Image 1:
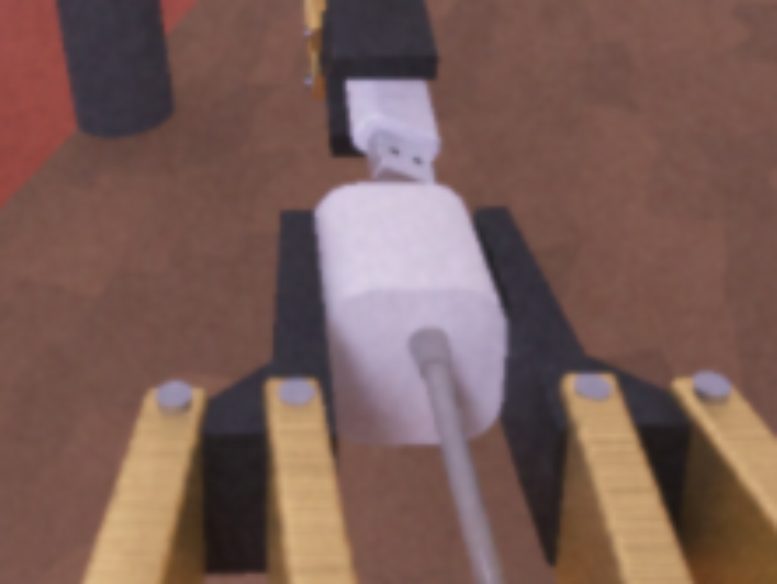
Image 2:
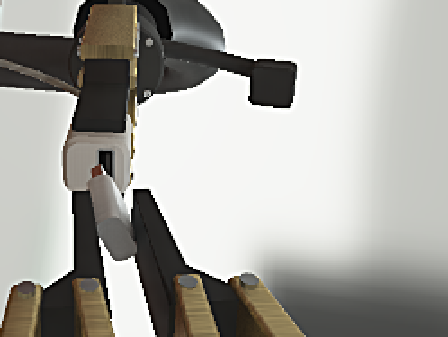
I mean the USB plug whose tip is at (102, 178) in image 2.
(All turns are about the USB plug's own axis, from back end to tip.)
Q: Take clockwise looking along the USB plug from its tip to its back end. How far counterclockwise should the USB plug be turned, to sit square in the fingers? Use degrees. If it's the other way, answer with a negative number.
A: 28
